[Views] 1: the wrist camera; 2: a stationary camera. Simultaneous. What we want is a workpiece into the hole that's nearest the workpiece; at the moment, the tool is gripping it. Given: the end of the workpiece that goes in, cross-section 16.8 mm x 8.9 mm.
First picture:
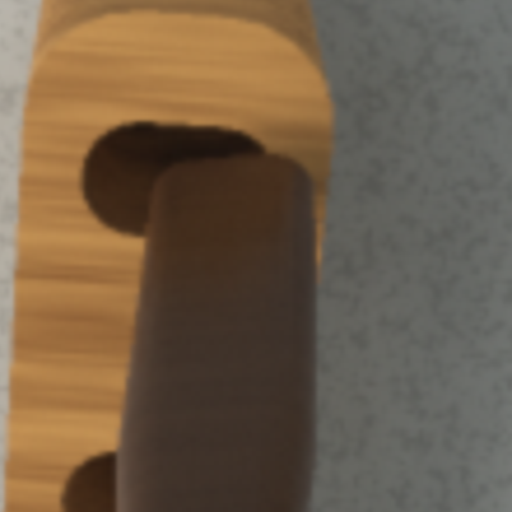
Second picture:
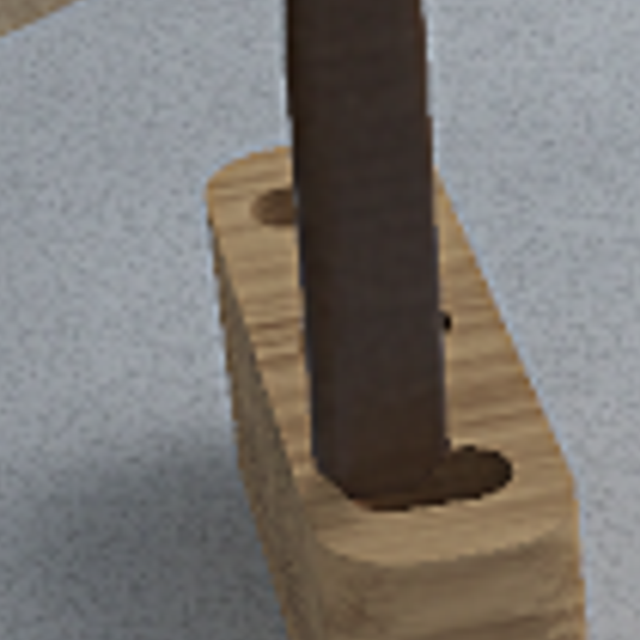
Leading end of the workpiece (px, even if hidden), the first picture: [234, 182]
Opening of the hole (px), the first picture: [179, 182]
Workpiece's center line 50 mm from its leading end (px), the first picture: [219, 414]
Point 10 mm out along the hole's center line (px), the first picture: [180, 215]
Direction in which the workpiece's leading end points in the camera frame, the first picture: [0.04, -0.52, 0.86]
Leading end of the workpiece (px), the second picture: [383, 485]
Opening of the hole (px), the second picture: [428, 479]
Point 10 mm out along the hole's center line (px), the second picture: [421, 407]
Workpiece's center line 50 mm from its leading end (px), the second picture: [358, 96]
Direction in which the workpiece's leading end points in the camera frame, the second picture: [0.08, 0.91, 0.40]
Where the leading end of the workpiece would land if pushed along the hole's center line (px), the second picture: [383, 489]
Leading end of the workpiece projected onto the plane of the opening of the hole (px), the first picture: [234, 180]
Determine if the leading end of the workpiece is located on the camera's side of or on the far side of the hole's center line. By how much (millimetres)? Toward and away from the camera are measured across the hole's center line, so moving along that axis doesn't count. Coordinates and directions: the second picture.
Camera's side, 1 mm
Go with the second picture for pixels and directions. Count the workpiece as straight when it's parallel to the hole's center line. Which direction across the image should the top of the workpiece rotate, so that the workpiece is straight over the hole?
Left
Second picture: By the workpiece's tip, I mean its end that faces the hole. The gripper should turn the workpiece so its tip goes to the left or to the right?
So the tip goes to the right.
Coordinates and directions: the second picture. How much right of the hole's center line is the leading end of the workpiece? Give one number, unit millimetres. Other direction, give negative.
-5
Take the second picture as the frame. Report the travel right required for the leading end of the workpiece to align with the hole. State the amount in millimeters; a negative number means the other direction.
5
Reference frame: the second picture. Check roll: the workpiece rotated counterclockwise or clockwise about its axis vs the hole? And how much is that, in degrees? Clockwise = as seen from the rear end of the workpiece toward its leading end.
Counterclockwise, 10°
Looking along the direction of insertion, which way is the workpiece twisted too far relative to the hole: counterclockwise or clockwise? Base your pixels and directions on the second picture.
counterclockwise
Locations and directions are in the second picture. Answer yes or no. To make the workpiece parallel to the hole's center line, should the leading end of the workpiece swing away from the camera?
Yes
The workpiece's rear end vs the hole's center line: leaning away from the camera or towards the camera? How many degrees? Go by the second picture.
Away, 5°
